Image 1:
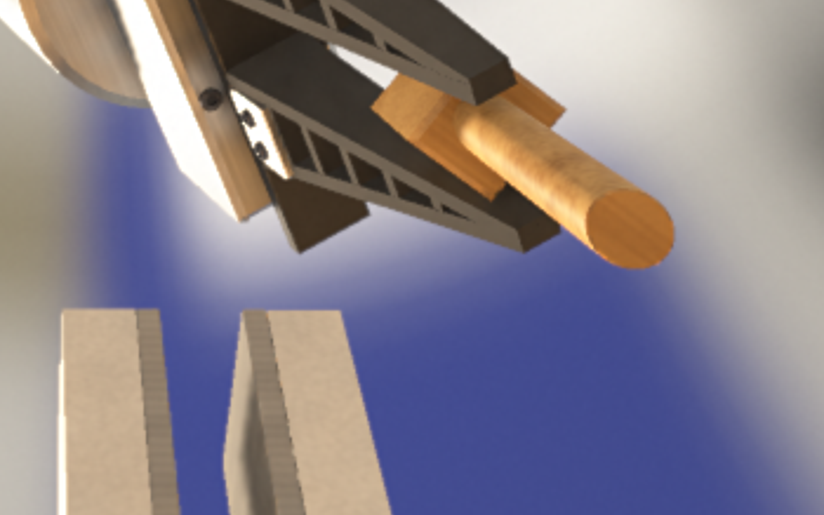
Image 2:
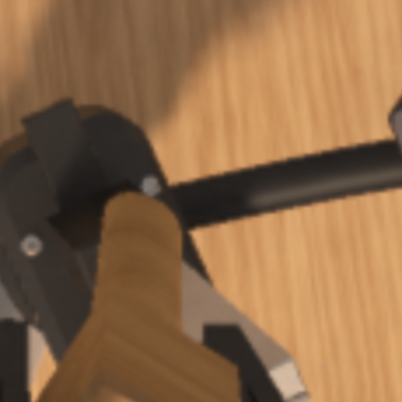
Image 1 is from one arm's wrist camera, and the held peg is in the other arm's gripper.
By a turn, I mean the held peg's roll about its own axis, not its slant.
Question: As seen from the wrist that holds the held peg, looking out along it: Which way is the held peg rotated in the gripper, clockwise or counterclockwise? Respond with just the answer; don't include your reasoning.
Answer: clockwise
